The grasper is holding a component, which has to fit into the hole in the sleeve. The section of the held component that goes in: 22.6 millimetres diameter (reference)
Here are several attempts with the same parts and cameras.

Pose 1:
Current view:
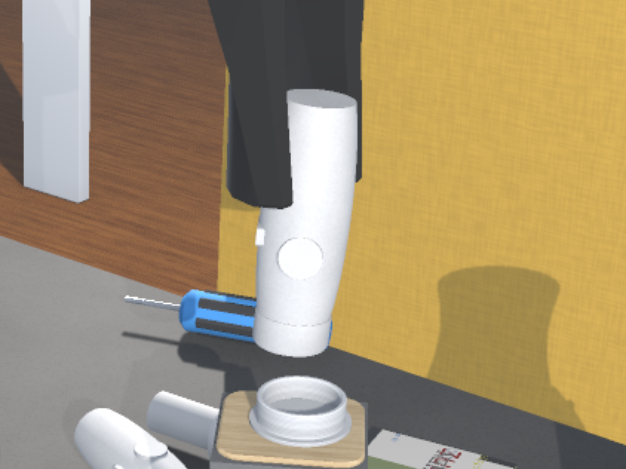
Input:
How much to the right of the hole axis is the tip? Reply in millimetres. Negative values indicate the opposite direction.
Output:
-4.6

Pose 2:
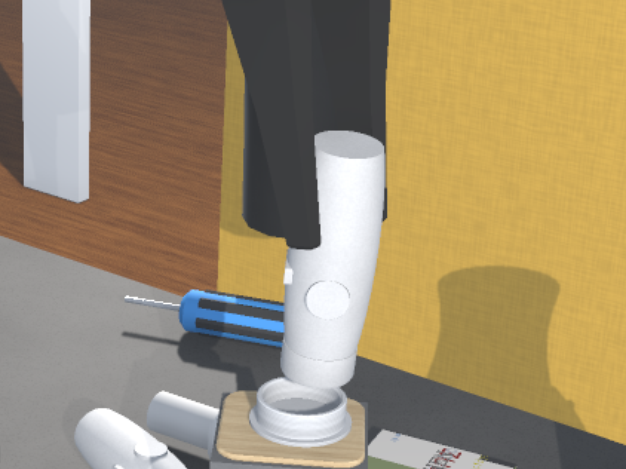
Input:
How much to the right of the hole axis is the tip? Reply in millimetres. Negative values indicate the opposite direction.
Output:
3.9

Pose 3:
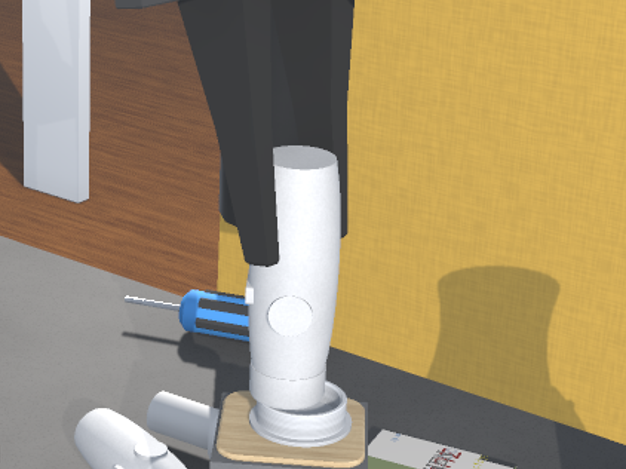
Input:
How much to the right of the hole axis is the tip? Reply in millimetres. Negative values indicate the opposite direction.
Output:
-4.7

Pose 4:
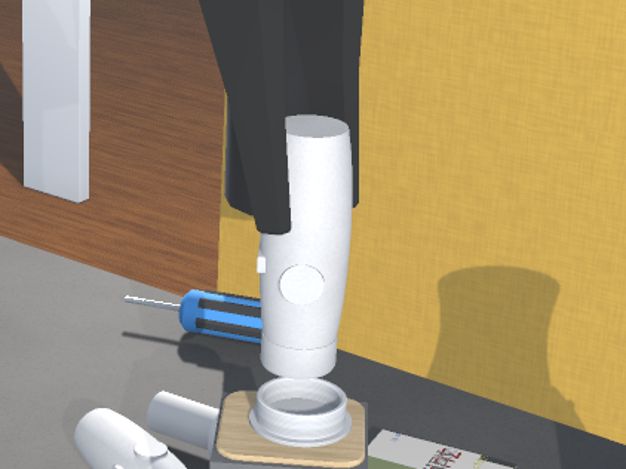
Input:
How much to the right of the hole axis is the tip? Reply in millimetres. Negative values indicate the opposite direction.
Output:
-1.8

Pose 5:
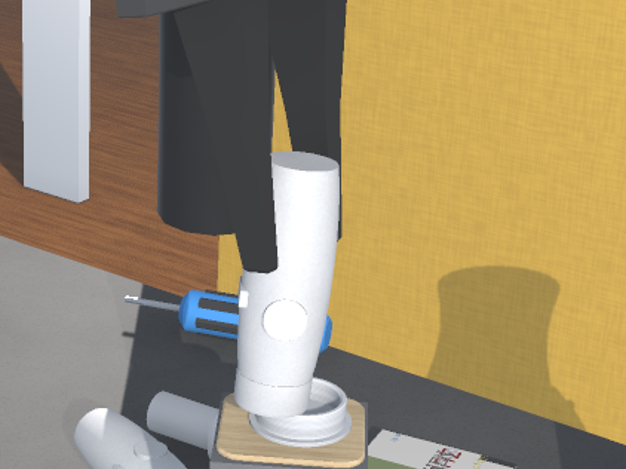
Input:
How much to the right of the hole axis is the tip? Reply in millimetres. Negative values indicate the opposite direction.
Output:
-9.2

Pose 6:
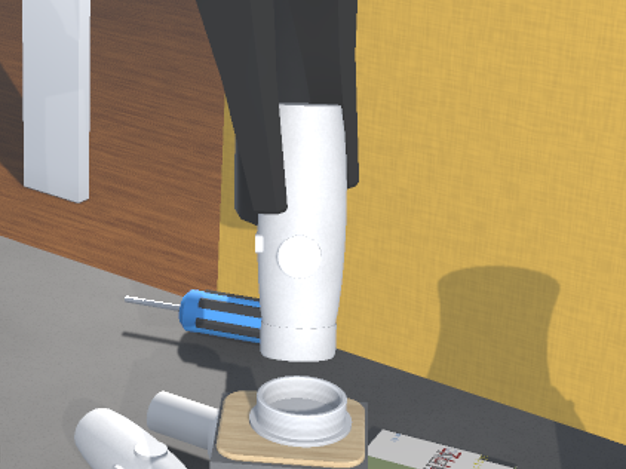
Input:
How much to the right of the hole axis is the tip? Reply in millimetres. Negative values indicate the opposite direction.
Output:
-2.1

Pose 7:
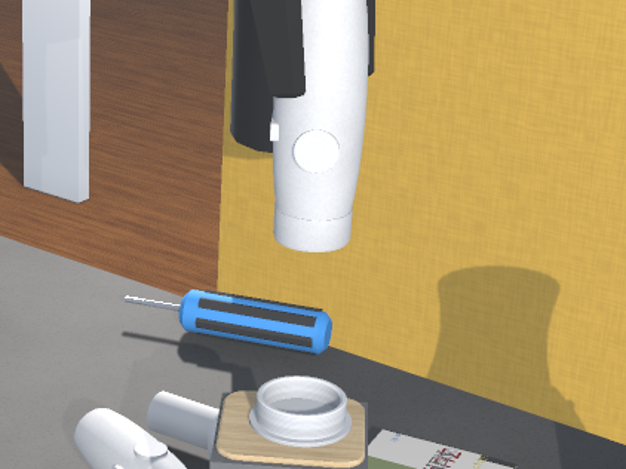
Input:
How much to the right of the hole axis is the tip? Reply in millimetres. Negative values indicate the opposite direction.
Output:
0.0

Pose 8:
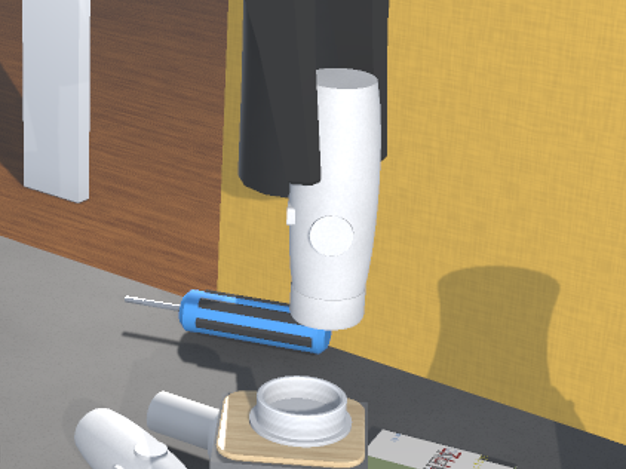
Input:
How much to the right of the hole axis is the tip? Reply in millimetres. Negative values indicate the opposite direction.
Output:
5.9
